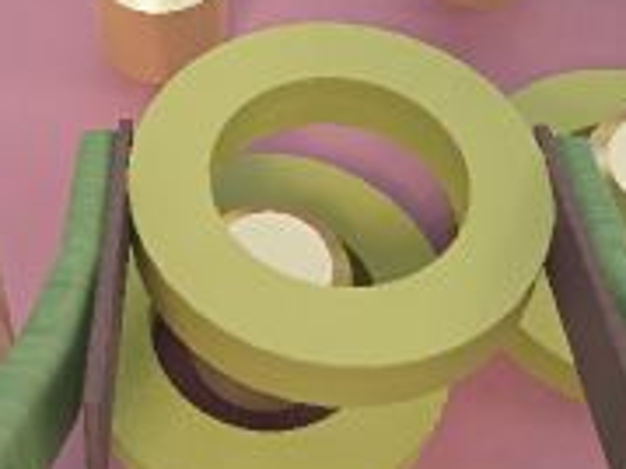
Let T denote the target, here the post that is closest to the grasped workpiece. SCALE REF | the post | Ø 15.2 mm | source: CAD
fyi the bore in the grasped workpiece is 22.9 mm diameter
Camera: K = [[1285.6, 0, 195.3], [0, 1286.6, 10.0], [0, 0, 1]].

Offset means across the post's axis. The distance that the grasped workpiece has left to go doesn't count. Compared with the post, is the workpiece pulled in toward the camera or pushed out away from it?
Pushed out

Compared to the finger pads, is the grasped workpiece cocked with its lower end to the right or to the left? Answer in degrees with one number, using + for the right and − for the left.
-1

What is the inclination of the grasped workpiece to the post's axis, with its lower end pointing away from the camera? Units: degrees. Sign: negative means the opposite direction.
-7

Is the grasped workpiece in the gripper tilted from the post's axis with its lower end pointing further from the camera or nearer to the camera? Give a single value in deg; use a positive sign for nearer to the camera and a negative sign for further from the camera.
+7

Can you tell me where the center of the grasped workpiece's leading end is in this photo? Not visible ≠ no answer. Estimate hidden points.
[332, 221]

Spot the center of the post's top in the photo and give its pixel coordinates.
[270, 267]

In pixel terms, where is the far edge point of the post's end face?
[277, 213]

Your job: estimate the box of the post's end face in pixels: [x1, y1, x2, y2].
[208, 212, 332, 324]

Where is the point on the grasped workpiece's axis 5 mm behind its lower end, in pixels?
[337, 188]

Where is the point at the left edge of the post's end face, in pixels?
[209, 258]

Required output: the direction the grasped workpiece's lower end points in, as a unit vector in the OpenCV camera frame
[-0.01, 0.70, 0.71]

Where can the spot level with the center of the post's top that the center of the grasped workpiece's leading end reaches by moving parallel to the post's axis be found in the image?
[330, 233]
